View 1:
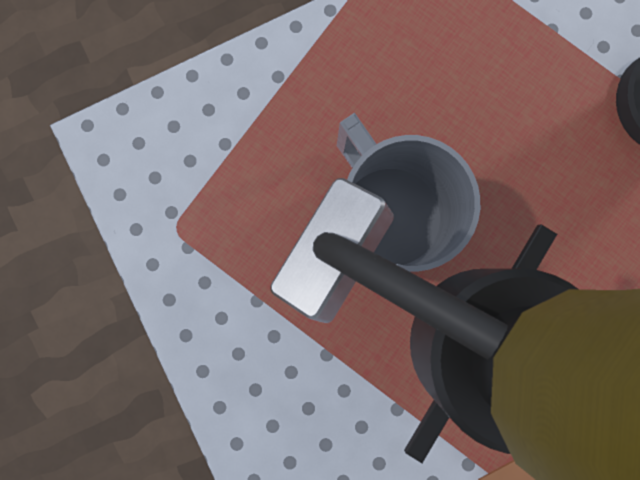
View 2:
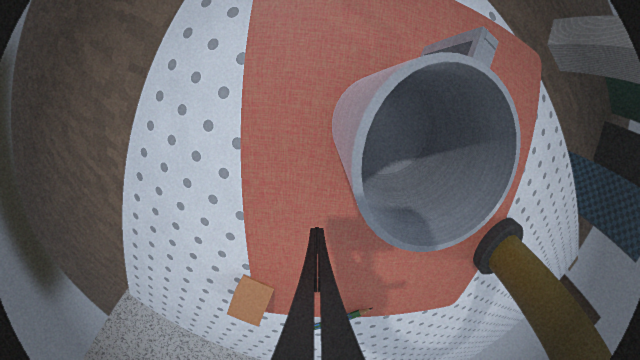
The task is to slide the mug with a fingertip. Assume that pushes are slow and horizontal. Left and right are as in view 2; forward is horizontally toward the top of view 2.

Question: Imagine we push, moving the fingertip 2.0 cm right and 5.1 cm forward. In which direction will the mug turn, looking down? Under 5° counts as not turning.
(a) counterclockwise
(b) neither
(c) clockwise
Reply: c

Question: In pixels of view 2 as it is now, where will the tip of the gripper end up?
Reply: (354, 152)

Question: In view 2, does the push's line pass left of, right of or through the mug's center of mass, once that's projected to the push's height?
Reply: Left of it
